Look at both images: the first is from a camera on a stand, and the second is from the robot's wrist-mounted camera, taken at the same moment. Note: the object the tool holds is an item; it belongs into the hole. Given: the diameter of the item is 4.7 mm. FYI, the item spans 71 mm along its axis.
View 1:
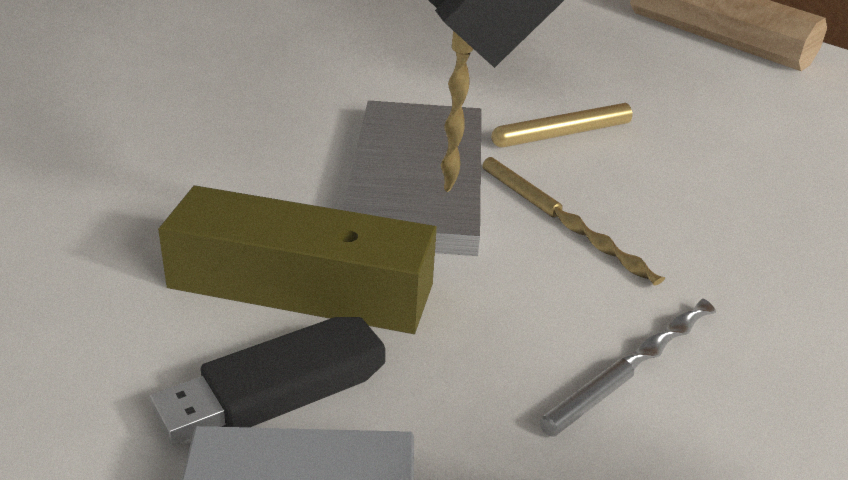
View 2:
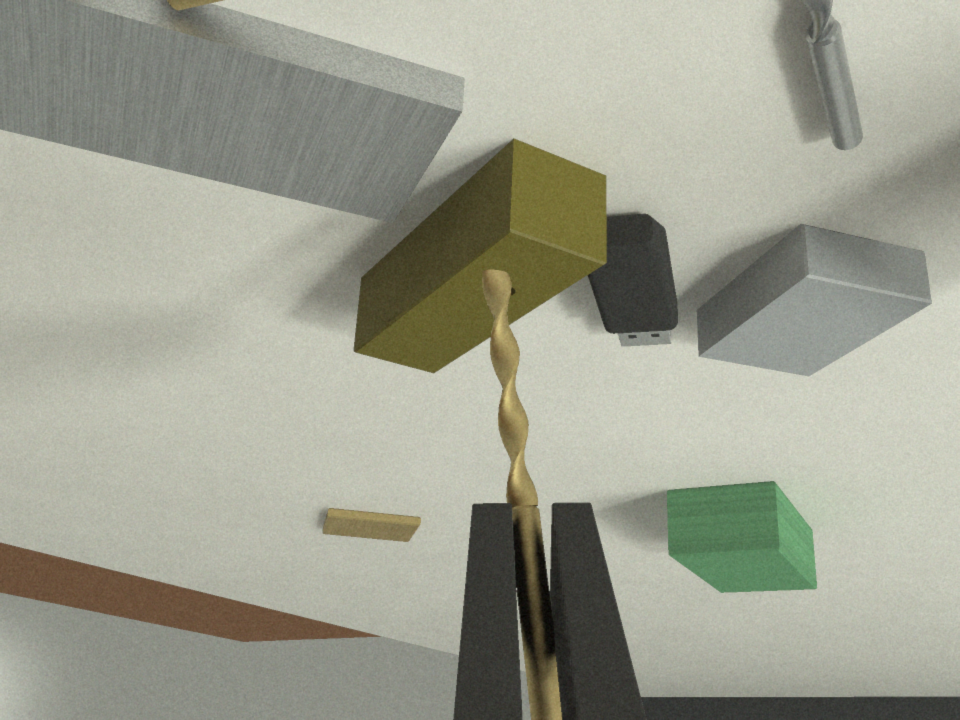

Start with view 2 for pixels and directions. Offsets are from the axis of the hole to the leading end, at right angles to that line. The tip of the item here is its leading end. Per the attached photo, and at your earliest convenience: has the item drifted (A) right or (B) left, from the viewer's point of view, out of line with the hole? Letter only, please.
B
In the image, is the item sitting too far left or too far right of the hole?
Left
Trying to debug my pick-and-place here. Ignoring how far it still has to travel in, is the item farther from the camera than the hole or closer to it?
Closer
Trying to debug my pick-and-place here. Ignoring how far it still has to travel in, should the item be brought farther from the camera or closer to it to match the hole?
Farther
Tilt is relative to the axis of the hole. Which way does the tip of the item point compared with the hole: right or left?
Left
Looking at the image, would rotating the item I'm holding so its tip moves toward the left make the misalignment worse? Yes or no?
Yes
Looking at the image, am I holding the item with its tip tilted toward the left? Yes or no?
Yes
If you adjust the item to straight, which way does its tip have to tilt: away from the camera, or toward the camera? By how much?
Away from the camera, 2 degrees
